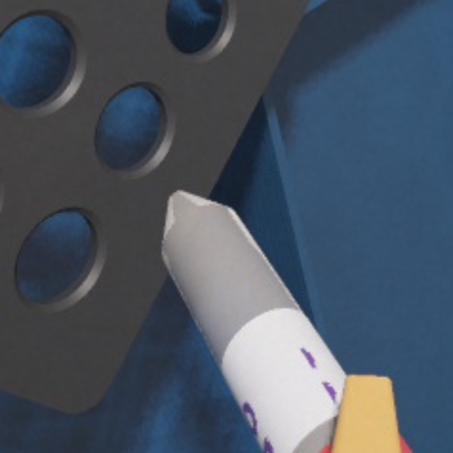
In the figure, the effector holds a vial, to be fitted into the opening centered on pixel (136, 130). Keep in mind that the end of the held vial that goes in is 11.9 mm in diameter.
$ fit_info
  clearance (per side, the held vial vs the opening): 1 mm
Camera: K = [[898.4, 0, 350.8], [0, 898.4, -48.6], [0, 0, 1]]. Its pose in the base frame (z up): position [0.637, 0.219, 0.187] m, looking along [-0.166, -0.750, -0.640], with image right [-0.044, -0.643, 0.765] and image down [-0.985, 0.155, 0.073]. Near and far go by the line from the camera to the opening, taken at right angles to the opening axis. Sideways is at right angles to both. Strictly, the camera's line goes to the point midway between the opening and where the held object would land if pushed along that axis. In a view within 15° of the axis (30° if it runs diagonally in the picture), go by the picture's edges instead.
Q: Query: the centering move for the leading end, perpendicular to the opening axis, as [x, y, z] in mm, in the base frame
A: [8.0, -1.9, 0.0]
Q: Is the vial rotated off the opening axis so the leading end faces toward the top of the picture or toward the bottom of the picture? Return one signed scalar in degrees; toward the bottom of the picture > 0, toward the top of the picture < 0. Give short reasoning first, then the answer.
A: Leading end at [178, 199]
30 mm back along its center line: [255, 329]
If it were straight, that would be at [324, 256]
The difference has a component of 90.3 px toward the bottom of the picture
At about 8.28 px/mm, that's 90.3 / 8.28 = 10.9 mm
Its back end leans asin(10.9 / 30) = 21° that way, so its leading end points toward the top of the picture
=> -21
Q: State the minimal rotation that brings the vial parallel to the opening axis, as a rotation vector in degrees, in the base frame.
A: [21, 12, 0]
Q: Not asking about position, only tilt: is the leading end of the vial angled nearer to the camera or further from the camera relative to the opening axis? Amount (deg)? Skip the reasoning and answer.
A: 11 deg further
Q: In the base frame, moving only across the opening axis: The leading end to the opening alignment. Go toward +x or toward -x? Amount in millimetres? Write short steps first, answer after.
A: Move toward the bottom of the picture ≈ -7.7 mm, along [-0.83, 0.56, 0.00]
Move further from the camera ≈ -2.9 mm, along [-0.56, -0.83, 0.00]
x: -7.7 × -0.83 + -2.9 × -0.56 = 8.0 mm
=> 8.0 mm +x
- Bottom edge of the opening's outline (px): [119, 172]
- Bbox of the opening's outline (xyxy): [99, 88, 170, 173]
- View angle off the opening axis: 40 deg
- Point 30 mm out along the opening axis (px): [267, 173]
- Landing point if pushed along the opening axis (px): [131, 181]
